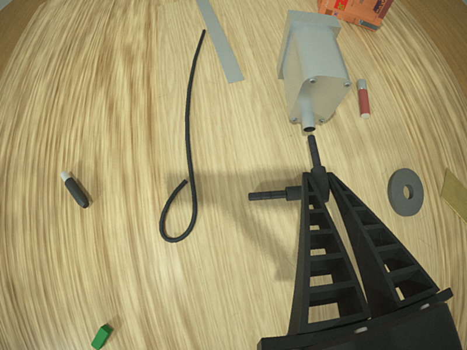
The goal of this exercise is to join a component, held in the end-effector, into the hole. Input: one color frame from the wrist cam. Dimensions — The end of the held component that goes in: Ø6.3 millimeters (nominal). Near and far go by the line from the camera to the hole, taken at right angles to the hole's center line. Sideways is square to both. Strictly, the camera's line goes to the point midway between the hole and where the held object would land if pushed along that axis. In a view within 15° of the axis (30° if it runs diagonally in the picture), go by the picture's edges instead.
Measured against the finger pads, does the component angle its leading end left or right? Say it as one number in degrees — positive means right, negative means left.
+0.1
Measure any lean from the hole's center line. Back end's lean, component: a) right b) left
a
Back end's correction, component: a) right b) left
b
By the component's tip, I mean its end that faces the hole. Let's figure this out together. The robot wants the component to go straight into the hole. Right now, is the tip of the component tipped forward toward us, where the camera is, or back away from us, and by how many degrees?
Back away from us, 12.8 degrees.
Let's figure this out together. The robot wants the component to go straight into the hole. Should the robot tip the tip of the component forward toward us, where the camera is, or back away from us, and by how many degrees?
Forward toward us, 12.8 degrees.
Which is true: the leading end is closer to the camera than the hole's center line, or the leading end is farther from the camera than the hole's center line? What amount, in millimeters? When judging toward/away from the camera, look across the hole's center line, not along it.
2.7 mm farther
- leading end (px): (310, 136)
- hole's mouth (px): (309, 129)
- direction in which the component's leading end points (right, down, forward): [0.00, -0.89, 0.46]
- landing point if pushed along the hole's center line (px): (310, 130)
